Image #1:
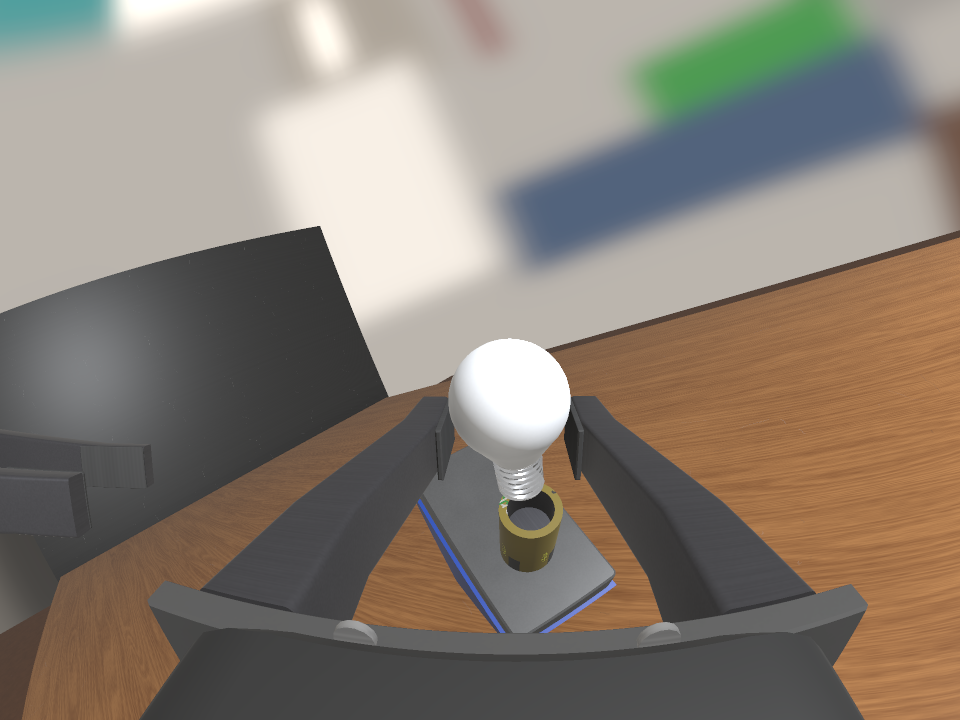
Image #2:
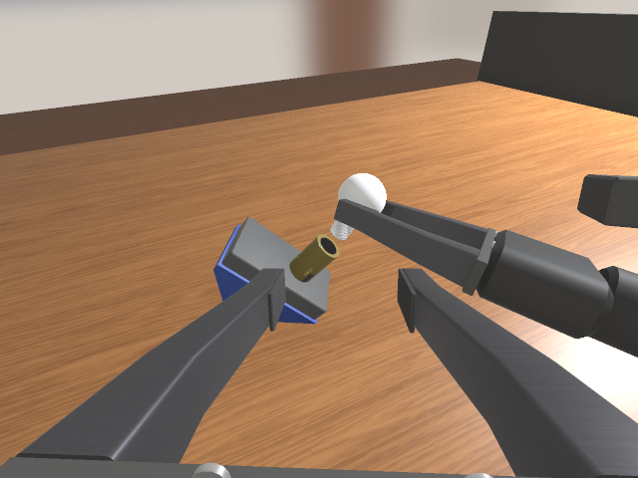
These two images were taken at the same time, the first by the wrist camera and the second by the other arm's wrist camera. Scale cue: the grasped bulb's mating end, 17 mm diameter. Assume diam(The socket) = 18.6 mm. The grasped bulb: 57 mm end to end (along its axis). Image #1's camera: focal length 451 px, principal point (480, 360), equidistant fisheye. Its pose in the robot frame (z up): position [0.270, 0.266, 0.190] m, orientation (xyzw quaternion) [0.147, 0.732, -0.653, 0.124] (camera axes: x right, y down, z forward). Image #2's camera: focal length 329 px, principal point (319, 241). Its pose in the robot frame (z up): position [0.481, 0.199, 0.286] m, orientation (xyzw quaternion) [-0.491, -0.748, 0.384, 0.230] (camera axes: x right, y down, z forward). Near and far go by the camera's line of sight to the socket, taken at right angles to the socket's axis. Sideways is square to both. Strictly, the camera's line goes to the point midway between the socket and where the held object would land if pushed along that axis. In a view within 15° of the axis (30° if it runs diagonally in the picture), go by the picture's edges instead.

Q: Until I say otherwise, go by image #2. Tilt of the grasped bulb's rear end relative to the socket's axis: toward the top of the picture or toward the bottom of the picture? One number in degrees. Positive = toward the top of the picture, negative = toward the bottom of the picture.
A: 13

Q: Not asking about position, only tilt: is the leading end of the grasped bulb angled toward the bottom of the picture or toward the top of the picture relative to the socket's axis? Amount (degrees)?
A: 13° down

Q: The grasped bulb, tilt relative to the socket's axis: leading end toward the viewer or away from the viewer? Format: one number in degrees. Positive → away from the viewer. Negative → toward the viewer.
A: 4

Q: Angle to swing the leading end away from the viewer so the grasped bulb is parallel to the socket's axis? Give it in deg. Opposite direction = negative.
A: -4

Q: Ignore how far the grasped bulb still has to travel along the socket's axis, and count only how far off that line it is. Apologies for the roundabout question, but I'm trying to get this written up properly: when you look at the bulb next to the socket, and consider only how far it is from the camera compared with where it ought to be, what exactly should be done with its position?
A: Move it farther from the camera

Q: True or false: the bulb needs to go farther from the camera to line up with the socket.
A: True
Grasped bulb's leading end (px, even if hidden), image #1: (521, 484)
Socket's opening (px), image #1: (530, 509)
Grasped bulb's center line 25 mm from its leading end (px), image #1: (514, 433)
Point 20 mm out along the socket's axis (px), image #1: (533, 483)
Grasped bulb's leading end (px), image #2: (338, 233)
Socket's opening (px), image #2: (328, 245)
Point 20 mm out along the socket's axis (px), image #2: (343, 232)
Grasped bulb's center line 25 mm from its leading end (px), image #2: (353, 210)
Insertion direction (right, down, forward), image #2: [-0.63, 0.58, 0.51]
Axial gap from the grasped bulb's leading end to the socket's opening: 17 mm
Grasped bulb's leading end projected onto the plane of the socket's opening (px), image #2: (325, 245)
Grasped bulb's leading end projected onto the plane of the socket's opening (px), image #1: (520, 505)
